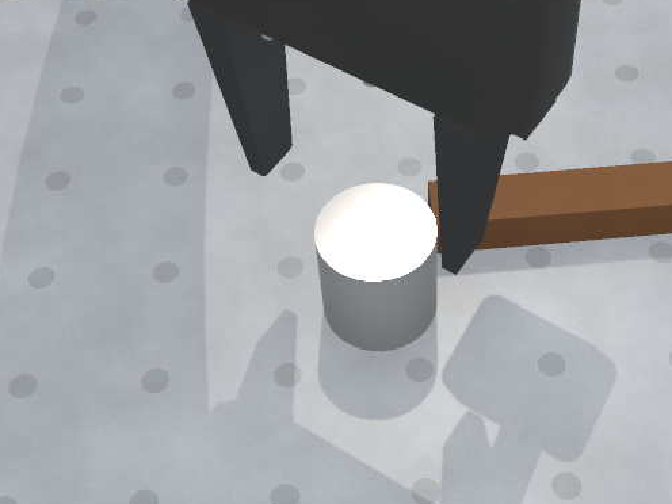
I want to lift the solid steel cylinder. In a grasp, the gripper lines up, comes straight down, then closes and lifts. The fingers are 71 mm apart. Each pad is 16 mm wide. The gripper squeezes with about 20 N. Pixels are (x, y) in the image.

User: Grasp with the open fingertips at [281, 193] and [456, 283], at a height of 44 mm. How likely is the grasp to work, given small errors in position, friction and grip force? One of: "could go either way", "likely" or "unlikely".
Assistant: could go either way
